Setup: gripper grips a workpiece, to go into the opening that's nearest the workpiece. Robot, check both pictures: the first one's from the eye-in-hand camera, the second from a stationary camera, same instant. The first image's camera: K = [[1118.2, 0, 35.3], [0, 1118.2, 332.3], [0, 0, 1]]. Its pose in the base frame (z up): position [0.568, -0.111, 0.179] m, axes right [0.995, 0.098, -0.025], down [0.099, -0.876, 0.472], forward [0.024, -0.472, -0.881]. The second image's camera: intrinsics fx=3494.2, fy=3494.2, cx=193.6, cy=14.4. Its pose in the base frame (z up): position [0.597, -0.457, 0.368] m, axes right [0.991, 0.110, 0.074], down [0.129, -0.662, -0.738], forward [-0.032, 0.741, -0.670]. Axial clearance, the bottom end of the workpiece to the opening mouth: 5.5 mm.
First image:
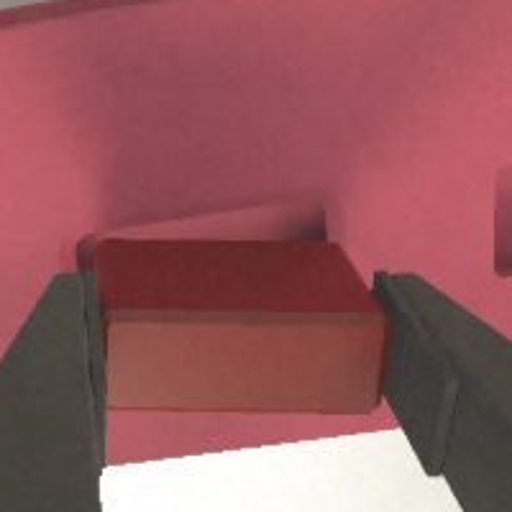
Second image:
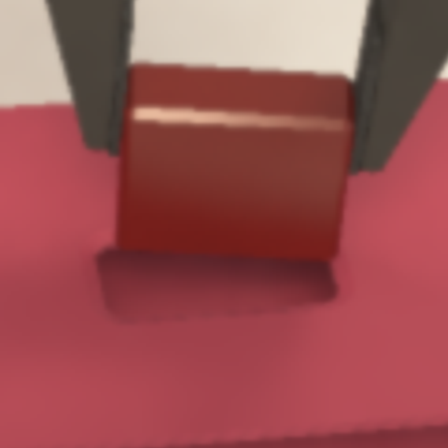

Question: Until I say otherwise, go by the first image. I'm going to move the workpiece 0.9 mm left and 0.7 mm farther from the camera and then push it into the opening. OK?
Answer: No. Swing the workpiece's tail end 5 degrees farther from the camera, pivoting on its leading end. Twist it 10 degrees counterclockwise, as seen from its tail end. Then make that move, and guide it straight in.
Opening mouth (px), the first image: (203, 268)
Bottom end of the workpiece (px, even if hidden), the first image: (215, 282)
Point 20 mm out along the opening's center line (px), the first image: (225, 353)
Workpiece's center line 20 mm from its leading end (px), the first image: (239, 358)
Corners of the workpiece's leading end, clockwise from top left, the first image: (102, 243), (333, 246), (325, 319), (100, 316)
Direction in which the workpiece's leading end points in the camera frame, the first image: [0.03, -0.40, 0.92]
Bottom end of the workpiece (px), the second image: (226, 232)
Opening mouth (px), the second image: (217, 268)
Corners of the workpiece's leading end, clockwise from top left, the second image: (123, 203), (328, 214), (330, 261), (121, 250)
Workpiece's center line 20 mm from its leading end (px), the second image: (238, 103)
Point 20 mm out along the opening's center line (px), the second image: (230, 151)
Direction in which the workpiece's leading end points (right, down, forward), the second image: [-0.07, 0.79, 0.61]
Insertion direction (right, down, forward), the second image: [-0.07, 0.74, 0.67]
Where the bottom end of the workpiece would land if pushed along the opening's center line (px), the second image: (222, 263)
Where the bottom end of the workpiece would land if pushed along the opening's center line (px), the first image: (209, 261)
